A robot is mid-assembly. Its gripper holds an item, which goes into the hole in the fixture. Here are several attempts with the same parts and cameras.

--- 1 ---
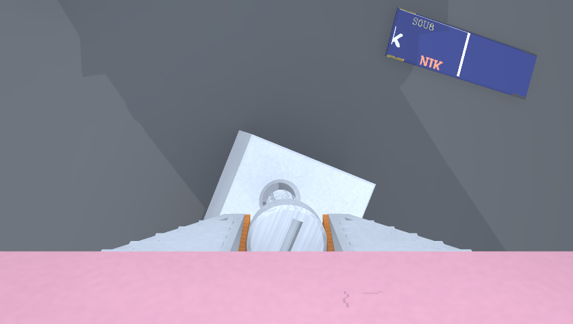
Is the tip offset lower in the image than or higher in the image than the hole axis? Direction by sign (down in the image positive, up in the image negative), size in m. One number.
0.0000
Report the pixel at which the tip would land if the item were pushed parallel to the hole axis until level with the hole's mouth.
(277, 200)
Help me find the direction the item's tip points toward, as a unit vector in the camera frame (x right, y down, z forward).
[-0.04, -0.12, 0.99]

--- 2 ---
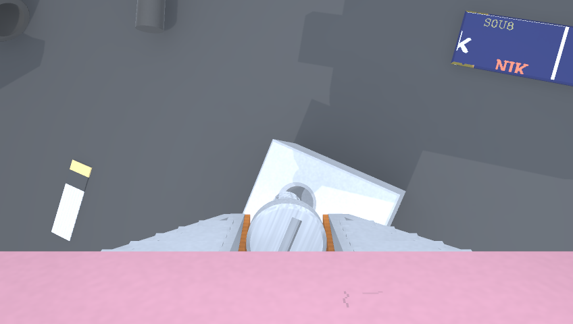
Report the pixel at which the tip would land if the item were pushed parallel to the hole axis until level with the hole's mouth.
(296, 203)
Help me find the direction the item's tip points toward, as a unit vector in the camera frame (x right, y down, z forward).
[0.00, -0.10, 1.00]

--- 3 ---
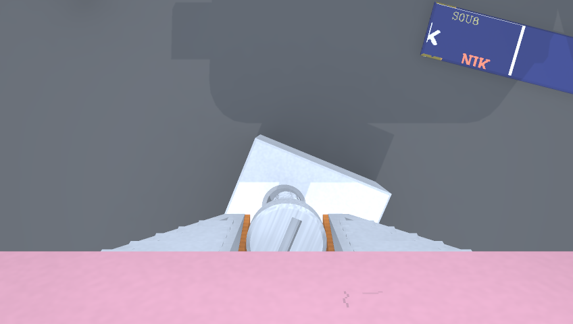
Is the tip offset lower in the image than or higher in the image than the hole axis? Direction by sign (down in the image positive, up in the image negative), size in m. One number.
-0.0003
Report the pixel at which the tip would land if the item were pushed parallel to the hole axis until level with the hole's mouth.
(286, 205)
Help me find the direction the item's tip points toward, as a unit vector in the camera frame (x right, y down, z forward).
[0.00, -0.10, 1.00]

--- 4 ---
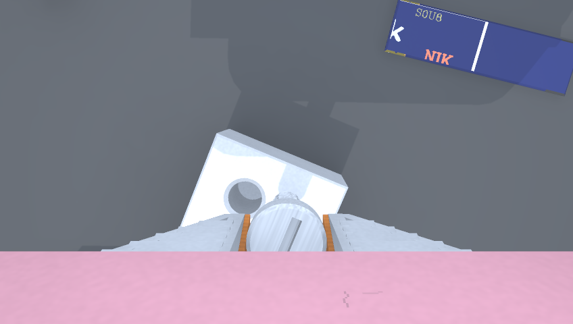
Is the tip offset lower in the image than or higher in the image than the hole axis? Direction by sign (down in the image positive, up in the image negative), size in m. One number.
0.0006
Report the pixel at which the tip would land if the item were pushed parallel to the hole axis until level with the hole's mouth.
(287, 201)
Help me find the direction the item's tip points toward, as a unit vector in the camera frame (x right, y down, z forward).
[0.00, -0.10, 1.00]

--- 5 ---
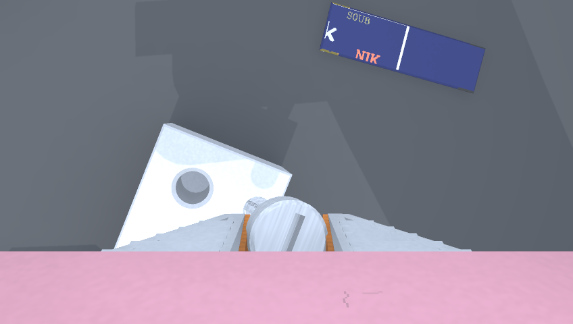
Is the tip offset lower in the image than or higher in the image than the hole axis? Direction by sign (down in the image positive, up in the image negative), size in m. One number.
0.0047
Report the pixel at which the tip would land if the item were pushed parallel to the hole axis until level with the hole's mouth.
(253, 202)
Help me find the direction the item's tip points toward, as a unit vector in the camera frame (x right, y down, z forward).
[-0.23, -0.04, 0.97]
